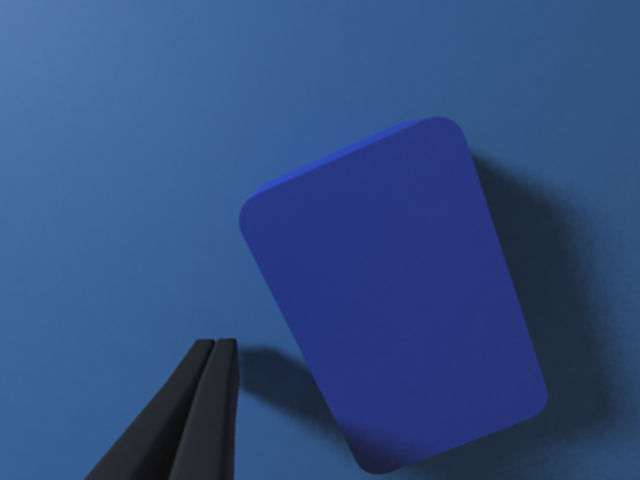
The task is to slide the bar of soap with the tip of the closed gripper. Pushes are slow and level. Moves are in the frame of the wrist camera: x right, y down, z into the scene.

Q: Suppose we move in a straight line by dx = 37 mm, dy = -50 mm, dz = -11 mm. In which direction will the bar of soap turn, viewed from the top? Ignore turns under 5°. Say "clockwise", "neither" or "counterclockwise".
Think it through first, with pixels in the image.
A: The push goes from (217, 361) to (349, 182).
In the image, it goes mostly up.
The center of mass is at (394, 297). Projected to the push's height, it's at (389, 289).
The push's line passes left of the center of mass.
Pushing up, left of the center of mass, turns it clockwise.
Answer: clockwise

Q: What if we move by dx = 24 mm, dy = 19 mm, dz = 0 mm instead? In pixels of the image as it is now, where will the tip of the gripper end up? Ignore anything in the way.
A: (300, 427)

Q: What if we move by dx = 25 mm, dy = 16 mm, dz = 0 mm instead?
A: (303, 417)
